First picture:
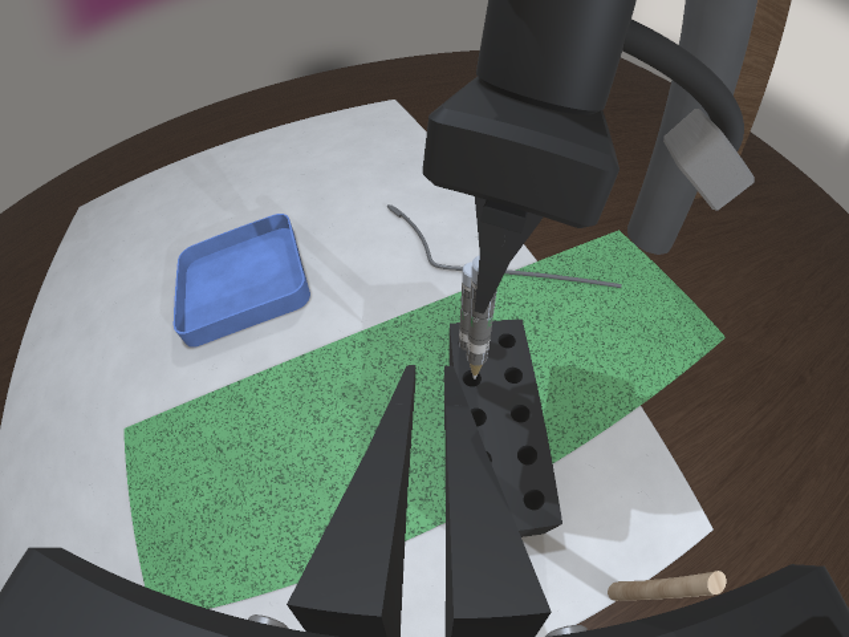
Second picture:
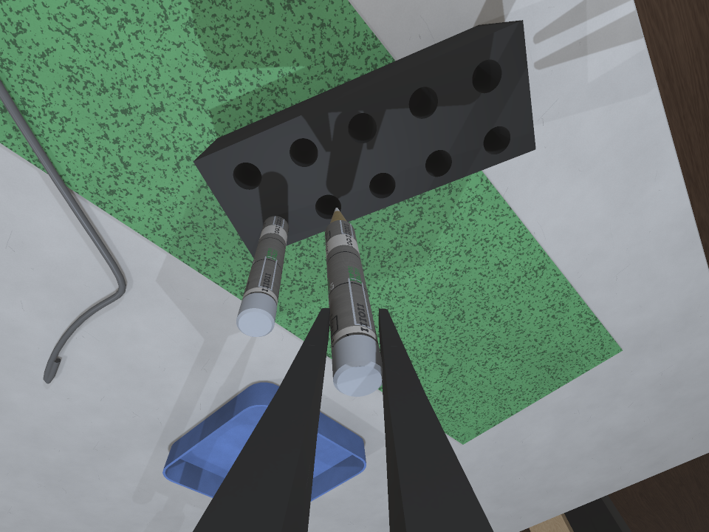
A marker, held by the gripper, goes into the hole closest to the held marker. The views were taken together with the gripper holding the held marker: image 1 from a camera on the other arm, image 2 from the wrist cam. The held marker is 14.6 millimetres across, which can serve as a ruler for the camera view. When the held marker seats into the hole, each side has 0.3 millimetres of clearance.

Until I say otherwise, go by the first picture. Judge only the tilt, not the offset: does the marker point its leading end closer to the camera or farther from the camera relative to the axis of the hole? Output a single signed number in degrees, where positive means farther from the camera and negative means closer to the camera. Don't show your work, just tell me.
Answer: 0
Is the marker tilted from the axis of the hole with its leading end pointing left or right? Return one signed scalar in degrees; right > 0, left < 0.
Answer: 1
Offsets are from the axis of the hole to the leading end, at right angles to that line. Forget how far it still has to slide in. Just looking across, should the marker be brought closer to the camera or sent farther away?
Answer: farther away
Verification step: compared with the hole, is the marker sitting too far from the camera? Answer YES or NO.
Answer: NO
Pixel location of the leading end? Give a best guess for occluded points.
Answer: (474, 378)
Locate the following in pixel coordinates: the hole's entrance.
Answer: (471, 378)
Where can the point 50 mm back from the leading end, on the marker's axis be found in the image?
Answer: (478, 340)
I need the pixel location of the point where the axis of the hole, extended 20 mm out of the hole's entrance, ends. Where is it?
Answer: (473, 365)
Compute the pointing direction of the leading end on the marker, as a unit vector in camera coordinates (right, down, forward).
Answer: [0.04, 0.61, 0.79]
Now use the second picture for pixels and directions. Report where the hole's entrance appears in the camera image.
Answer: (328, 207)
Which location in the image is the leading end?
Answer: (336, 208)
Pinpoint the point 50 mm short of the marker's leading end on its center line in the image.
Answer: (342, 253)
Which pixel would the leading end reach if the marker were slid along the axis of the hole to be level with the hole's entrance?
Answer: (335, 202)
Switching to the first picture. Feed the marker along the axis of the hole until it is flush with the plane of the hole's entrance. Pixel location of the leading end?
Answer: (473, 383)
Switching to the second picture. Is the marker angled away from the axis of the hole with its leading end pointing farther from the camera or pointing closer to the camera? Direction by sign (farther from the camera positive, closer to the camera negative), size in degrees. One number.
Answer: -1
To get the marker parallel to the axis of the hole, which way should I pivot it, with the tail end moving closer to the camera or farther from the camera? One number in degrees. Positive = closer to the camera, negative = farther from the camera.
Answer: 1
